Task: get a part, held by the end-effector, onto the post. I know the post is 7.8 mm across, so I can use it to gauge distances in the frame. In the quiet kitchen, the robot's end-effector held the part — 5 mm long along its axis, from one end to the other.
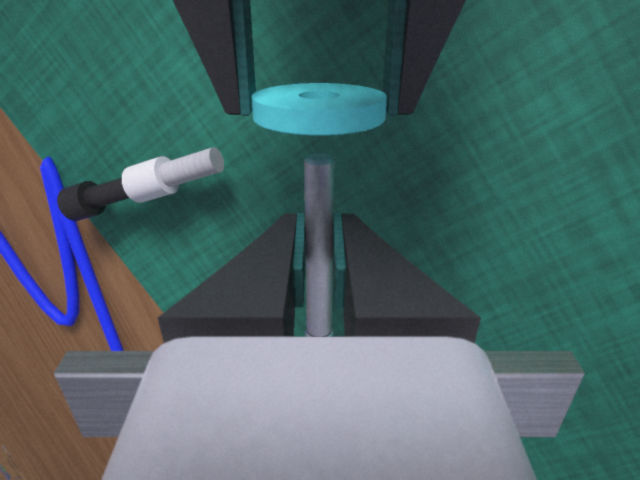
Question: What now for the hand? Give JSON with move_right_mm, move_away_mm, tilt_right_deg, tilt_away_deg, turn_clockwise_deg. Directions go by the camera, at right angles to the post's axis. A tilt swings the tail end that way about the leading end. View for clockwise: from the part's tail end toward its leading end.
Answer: {"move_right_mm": 0.0, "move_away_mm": 0.0, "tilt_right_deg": 0, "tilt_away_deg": 0, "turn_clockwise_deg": 0}
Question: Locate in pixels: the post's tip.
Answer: (319, 156)
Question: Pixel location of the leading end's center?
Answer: (319, 117)
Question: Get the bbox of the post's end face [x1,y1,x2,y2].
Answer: [307, 153, 330, 160]
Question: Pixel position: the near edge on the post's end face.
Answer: (319, 160)
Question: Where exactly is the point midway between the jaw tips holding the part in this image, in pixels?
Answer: (319, 110)
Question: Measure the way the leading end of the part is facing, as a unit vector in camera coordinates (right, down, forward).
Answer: [0.00, 0.88, 0.47]
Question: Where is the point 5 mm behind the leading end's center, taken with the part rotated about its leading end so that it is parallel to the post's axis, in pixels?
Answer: (319, 96)
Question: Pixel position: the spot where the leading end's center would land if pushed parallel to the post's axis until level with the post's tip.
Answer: (319, 156)
